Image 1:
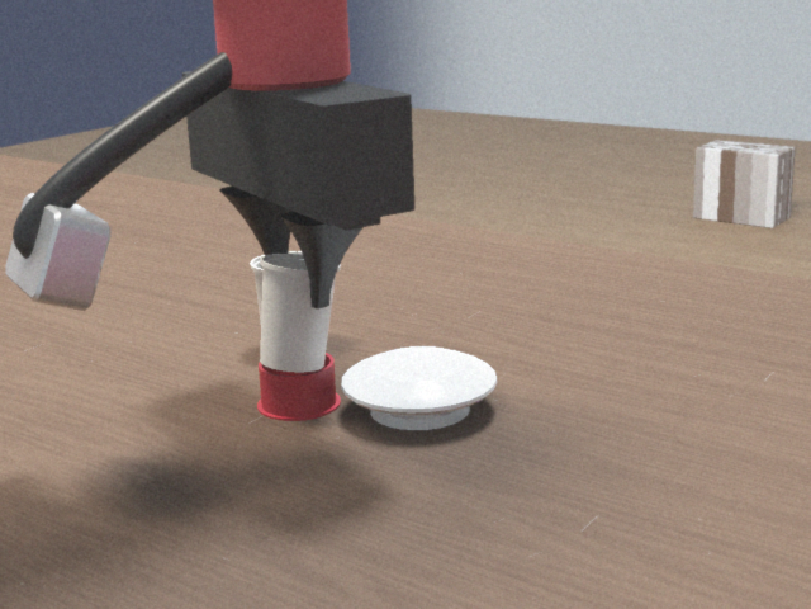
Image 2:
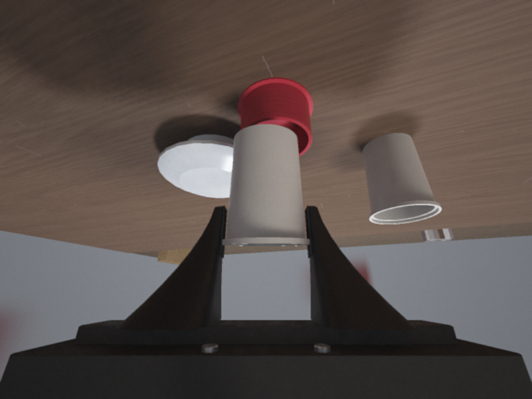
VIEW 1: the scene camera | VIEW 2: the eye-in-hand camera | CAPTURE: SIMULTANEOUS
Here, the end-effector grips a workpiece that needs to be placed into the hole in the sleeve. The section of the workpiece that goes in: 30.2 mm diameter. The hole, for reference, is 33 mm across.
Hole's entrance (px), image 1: [296, 362]
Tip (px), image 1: [292, 362]
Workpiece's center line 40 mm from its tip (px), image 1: [298, 280]
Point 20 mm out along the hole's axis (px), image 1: [293, 323]
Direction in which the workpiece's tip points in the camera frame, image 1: [-0.10, 0.97, 0.23]
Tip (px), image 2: [265, 141]
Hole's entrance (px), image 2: [275, 143]
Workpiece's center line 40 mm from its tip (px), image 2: [265, 224]
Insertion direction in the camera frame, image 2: [0.00, -0.92, 0.39]
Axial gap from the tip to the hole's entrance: 2.6 mm
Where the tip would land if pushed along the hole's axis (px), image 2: [265, 137]
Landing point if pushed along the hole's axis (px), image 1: [292, 367]

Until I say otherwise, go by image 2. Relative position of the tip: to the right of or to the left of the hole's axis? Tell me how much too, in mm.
Left, 4.9 mm

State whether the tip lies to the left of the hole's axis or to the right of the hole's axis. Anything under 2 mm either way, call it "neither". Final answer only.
Left

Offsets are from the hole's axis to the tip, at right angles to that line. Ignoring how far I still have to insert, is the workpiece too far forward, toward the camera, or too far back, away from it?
It's too far forward.

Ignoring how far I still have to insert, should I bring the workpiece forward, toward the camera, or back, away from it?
I should bring it back.

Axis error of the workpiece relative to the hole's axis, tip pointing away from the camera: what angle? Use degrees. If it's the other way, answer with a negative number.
-9.4

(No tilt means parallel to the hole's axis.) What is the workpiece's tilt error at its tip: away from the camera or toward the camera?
The tip is off by 9.4° toward the camera.
